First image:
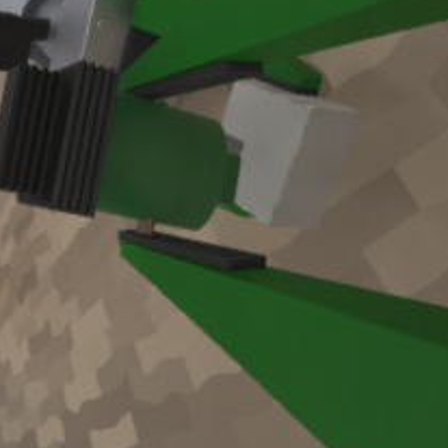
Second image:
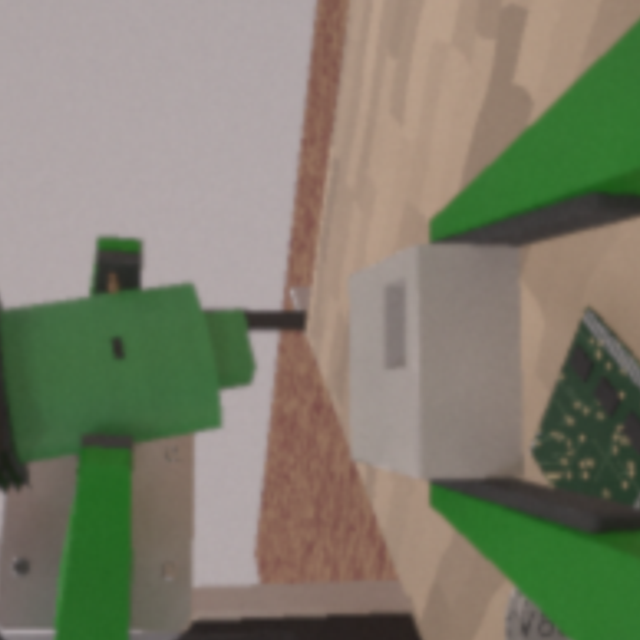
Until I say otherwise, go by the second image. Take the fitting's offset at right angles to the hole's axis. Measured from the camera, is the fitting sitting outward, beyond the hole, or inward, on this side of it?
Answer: Outward
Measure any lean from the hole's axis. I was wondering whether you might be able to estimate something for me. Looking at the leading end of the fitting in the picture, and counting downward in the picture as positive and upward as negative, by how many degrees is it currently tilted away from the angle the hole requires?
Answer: -9°
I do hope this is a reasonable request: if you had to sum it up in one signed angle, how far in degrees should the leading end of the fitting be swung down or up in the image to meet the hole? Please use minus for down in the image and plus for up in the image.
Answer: -9°
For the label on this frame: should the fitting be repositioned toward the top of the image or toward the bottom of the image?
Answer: Top
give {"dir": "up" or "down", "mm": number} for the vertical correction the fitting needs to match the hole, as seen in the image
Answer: {"dir": "up", "mm": 3.6}
